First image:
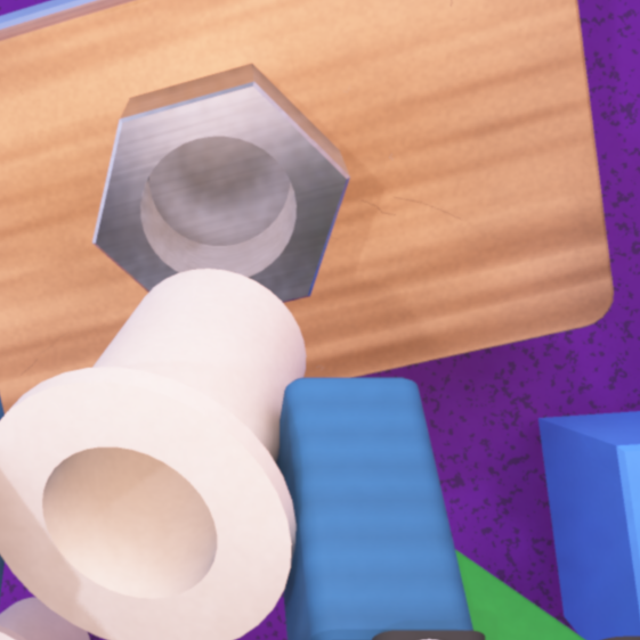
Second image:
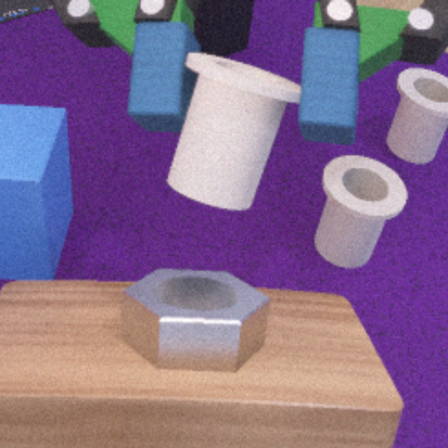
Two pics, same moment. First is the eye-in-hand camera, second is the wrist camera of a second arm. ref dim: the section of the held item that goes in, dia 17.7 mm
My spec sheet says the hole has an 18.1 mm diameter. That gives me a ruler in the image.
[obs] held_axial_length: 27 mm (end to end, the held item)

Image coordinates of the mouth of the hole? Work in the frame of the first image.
(218, 211)

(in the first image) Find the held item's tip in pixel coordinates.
(216, 351)

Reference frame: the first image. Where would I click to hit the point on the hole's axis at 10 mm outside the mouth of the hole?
(216, 243)

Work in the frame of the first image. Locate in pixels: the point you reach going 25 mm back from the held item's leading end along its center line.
(135, 510)

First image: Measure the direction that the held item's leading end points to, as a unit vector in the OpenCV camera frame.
[0.29, -0.38, 0.88]

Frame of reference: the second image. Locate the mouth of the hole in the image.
(196, 292)

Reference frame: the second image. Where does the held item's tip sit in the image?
(209, 191)

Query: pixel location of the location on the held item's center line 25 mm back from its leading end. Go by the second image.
(246, 79)

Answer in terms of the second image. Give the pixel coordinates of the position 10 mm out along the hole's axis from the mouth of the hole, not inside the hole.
(199, 248)

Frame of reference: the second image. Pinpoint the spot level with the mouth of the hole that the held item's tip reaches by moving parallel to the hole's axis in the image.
(202, 280)

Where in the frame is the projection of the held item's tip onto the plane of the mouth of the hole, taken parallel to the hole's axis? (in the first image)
(219, 270)

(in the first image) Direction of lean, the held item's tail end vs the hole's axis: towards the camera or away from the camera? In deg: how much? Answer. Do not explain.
away, 1 degree

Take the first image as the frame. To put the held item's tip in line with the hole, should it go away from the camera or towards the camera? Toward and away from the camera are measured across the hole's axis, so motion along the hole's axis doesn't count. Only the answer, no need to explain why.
towards

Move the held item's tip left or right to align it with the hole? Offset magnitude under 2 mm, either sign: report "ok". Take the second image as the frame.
ok
